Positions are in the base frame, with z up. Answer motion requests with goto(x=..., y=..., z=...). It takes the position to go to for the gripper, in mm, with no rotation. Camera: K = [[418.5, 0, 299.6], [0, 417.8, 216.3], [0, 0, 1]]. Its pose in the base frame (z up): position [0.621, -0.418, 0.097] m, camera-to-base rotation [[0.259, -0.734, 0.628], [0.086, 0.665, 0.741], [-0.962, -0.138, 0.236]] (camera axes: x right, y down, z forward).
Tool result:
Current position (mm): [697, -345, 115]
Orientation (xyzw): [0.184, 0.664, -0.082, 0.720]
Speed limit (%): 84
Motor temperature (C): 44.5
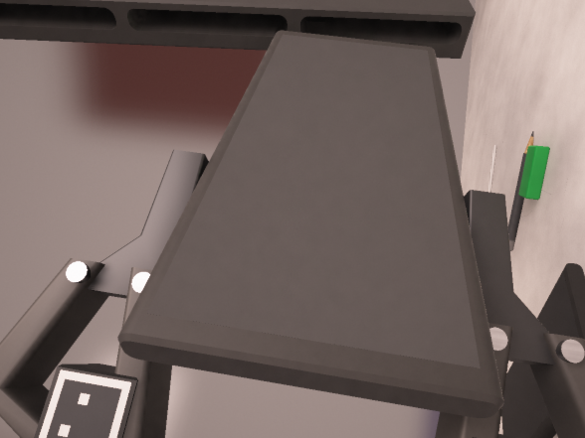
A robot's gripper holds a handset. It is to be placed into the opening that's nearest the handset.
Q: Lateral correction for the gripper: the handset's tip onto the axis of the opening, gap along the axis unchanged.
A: goto(x=699, y=-348, z=104)
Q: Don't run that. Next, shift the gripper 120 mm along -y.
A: goto(x=697, y=-465, z=115)
